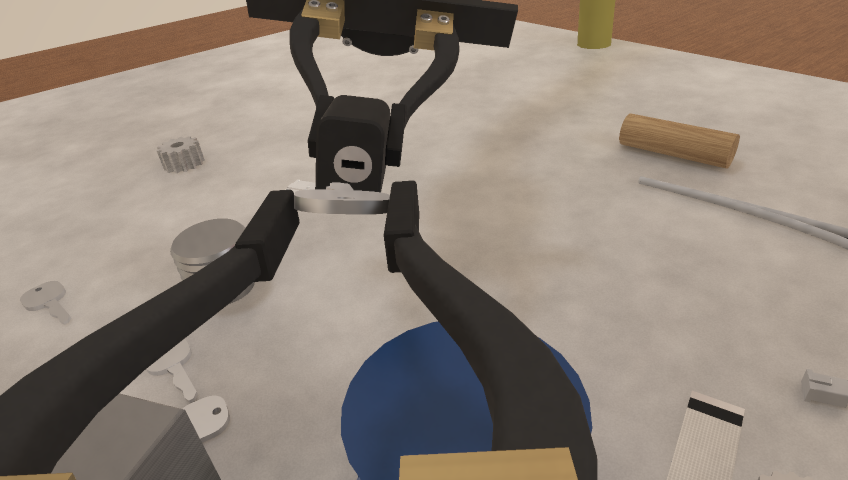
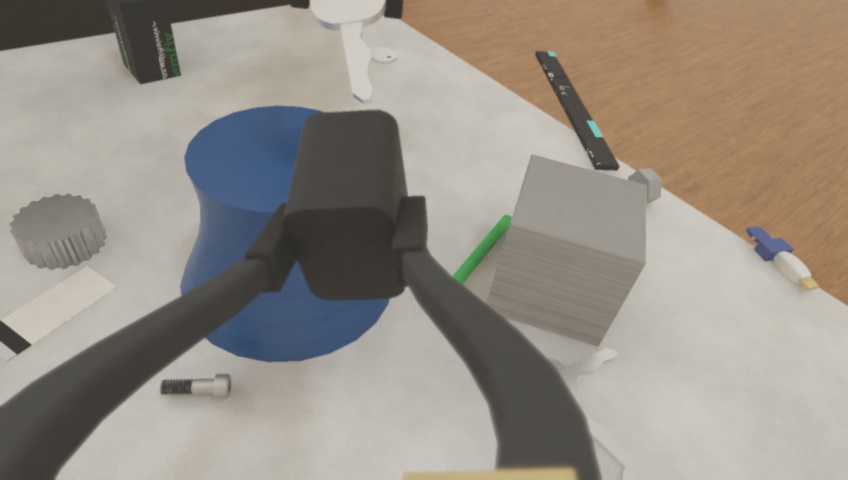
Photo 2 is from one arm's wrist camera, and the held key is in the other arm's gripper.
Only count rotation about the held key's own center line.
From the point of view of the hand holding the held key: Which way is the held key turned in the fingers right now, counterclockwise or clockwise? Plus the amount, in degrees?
Clockwise, 7°
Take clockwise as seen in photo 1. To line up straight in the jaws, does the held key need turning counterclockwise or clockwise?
Counterclockwise
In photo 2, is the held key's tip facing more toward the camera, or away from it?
Toward
